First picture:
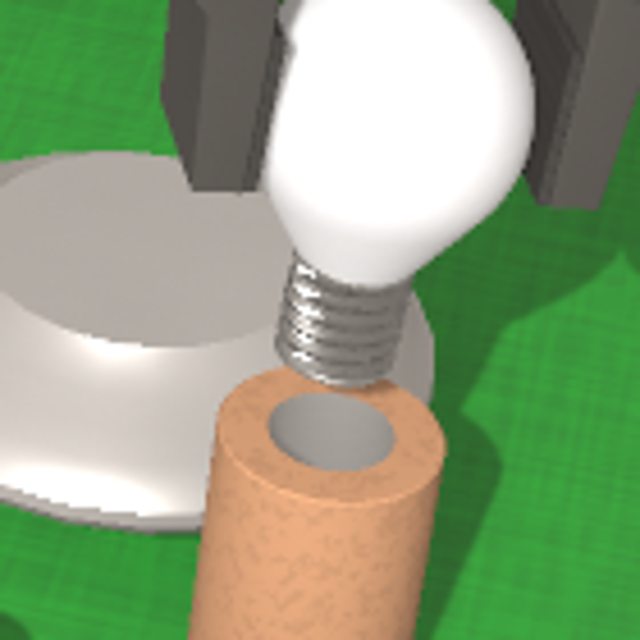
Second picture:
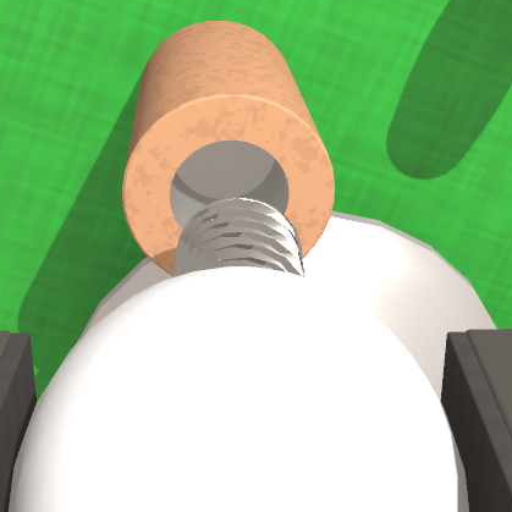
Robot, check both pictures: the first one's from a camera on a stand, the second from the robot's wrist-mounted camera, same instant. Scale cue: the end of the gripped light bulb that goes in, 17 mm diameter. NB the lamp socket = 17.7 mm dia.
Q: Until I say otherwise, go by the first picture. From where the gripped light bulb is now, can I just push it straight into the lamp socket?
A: No. Tilt the gripped light bulb's rear end 3° left and 3° toward the camera, pivoting on its leading end. Move the gripped light bulb 1 mm right and 2 mm toward the camera. Then slide it straight in.
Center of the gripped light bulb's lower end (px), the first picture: x=333, y=354
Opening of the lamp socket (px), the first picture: x=331, y=431
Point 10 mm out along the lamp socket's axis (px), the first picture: x=340, y=372
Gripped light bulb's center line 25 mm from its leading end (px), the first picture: x=367, y=199
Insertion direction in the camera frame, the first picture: [-0.08, 0.85, 0.52]
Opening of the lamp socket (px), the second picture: x=229, y=195
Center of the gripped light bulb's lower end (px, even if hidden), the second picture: x=238, y=249
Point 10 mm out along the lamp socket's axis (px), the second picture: x=233, y=228
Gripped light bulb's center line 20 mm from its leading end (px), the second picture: x=238, y=348
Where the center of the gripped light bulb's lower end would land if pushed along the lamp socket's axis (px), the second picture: x=233, y=210
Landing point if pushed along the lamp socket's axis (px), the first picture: x=323, y=420
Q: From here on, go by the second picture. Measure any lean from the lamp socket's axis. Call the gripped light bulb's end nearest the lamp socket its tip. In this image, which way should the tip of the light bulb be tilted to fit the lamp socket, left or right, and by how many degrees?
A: Left, 4 degrees
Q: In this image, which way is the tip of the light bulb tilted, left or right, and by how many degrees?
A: Right, 4 degrees
